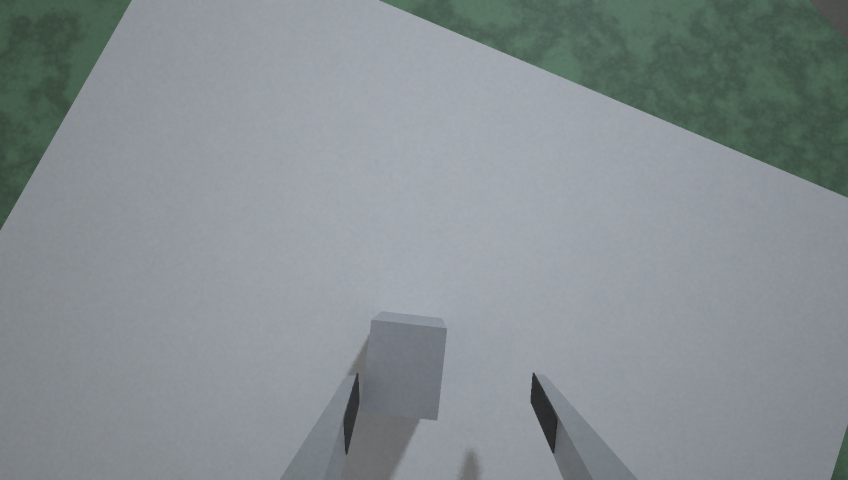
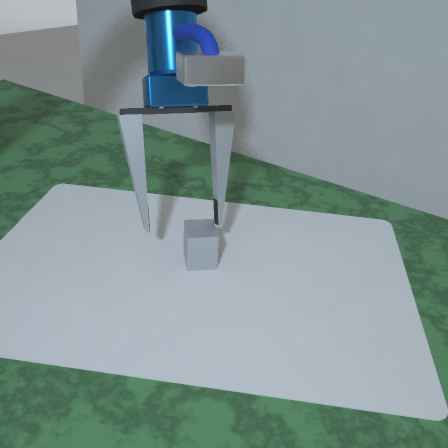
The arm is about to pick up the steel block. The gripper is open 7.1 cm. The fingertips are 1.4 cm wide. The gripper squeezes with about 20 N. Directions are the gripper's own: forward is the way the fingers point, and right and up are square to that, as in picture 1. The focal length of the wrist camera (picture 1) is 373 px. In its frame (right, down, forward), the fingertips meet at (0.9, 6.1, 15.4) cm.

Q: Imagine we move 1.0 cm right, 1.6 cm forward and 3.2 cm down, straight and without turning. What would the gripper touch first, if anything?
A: The steel block

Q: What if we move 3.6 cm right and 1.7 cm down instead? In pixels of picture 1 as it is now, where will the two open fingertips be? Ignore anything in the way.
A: (446, 422) and (613, 421)

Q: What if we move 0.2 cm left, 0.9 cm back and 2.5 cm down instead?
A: (352, 455) and (527, 454)

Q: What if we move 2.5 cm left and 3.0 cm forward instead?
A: (318, 349) and (463, 348)

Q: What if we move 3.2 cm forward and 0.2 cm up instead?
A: (368, 344) and (512, 344)

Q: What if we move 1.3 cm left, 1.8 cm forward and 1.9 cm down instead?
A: (339, 399) and (489, 398)

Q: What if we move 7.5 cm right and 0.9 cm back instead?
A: (548, 401) and (729, 401)
